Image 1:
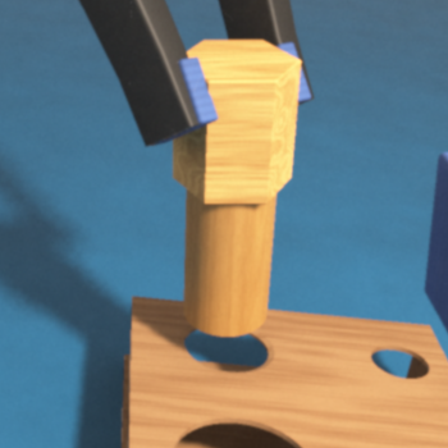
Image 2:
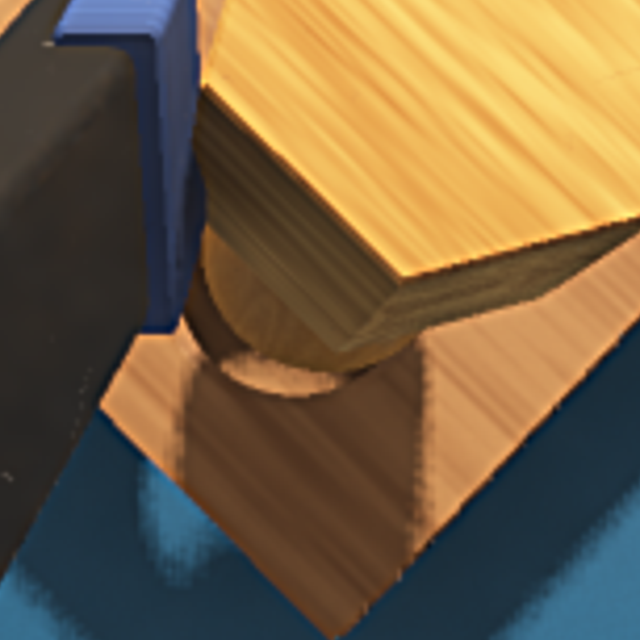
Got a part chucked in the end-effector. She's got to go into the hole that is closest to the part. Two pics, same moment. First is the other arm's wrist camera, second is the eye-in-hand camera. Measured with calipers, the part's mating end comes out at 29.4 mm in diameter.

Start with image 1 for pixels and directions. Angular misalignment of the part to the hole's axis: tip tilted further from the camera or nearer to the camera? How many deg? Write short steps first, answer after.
If it were straight, the part would be seen about 60° from end-on
It's seen about 53° from end-on
Its back end leans 60 - 53 = 7° nearer to the camera, so its tip points further from the camera
Answer: 7 deg further
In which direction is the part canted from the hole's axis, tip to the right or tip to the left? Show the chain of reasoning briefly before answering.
Tip at (225, 310)
50 mm back along its center line: (231, 187)
If it were straight, that would be at (248, 181)
The difference has a component of 15.5 px to the left
At about 3.06 px/mm, that's 15.5 / 3.06 = 5.1 mm
Its back end leans asin(5.1 / 50) = 6° that way, so its tip points to the right
Answer: right
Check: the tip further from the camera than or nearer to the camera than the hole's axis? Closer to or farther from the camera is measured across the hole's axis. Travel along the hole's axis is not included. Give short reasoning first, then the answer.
Tip at (225, 310), hole at (226, 345)
Gap along the axis ≈ 16.3 mm
Pushed straight in, it lands at (218, 349)
Its miss has a component of 5.7 px nearer to the camera
Scale that way ≈ 1.47 px/mm
Offset = 5.7 / 1.47 = 3.9 mm
Answer: nearer
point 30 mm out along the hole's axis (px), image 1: (240, 273)
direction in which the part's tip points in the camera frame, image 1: [-0.01, 0.85, 0.53]
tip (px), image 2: (327, 247)
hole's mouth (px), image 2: (297, 270)
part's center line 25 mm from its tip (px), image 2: (352, 207)
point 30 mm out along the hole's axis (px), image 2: (277, 225)
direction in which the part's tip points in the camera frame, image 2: [-0.16, 0.24, 0.96]
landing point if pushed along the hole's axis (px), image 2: (334, 270)
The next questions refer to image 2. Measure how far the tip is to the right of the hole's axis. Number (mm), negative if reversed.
4.8
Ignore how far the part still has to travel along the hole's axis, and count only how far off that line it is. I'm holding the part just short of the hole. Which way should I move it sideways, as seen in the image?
Left.
